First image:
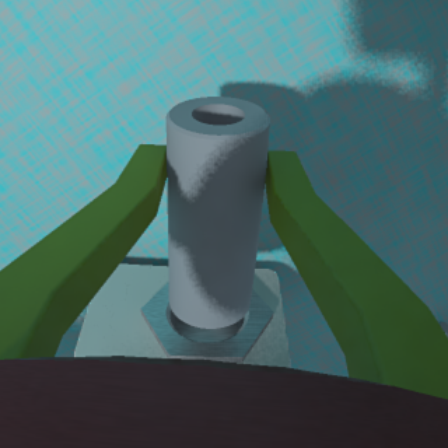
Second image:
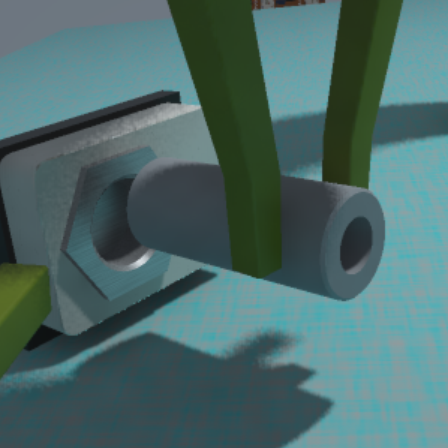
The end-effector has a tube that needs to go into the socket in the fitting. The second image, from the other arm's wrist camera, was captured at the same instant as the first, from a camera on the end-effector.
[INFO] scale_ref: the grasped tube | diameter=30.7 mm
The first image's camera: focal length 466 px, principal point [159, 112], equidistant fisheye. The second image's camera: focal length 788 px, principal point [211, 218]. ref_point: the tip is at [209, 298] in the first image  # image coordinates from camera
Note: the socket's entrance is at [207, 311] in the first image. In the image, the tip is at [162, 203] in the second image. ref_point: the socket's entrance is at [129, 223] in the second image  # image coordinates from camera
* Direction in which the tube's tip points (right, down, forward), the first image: [0.02, 0.92, 0.39]
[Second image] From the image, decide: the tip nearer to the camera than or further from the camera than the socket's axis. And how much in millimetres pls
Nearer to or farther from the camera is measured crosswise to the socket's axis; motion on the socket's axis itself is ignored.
Nearer, 5 mm
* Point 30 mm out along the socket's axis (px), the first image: [210, 258]
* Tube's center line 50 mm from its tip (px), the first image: [215, 187]
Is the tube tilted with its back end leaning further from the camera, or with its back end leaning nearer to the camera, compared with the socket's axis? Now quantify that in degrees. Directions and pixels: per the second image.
0 deg
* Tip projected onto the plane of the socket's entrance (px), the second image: [124, 195]
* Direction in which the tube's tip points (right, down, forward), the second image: [-0.73, -0.16, 0.66]
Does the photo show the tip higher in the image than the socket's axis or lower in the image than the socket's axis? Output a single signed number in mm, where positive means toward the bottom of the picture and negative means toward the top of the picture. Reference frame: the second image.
-9
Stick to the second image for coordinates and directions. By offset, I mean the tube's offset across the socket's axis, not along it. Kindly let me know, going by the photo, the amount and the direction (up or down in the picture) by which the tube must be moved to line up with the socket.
Down, 9 mm
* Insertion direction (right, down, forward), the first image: [0.02, 0.92, 0.39]
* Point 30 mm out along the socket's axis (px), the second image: [191, 238]
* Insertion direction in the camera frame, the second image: [-0.73, -0.16, 0.66]
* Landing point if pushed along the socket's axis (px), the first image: [207, 330]
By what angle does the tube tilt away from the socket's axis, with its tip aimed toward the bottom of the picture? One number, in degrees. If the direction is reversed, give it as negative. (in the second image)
0
